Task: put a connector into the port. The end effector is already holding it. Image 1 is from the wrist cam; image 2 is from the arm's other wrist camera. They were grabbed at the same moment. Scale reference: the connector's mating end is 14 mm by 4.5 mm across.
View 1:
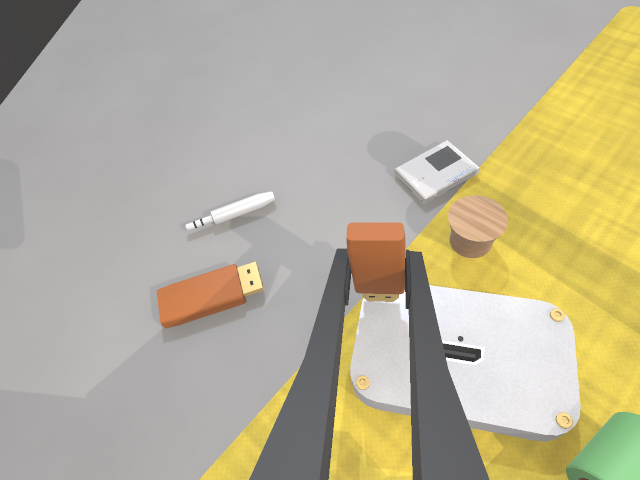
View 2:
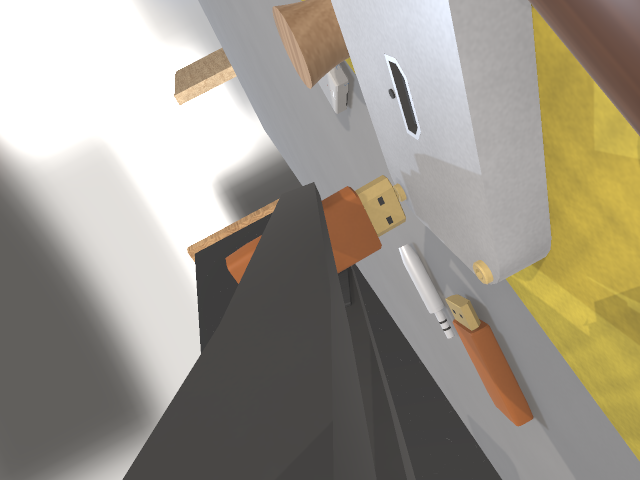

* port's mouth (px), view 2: (405, 100)
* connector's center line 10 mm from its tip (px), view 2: (362, 218)
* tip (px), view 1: (380, 296)
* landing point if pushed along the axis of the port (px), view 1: (380, 300)
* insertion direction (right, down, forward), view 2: [0.88, -0.47, 0.03]
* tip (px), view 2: (396, 199)
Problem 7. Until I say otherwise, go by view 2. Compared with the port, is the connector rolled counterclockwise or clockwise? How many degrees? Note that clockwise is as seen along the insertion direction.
7° counterclockwise
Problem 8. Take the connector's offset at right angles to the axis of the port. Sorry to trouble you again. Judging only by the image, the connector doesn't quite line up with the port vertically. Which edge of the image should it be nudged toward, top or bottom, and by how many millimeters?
Top, 18.1 mm
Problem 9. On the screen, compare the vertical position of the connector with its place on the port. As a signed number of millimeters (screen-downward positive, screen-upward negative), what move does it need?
-18.1 mm
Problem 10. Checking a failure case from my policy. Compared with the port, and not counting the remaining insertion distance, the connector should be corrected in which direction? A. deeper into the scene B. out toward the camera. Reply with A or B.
B
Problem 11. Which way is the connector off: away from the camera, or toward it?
away
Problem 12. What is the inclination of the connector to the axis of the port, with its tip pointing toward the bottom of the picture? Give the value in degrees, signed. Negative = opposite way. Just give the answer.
-2
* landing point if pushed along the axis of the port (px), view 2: (407, 193)
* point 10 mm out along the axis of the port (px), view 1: (463, 343)
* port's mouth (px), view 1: (459, 352)
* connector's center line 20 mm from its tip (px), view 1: (378, 271)
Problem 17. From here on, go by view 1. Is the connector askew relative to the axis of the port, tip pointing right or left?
right
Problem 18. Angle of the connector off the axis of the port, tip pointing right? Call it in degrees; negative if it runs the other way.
2
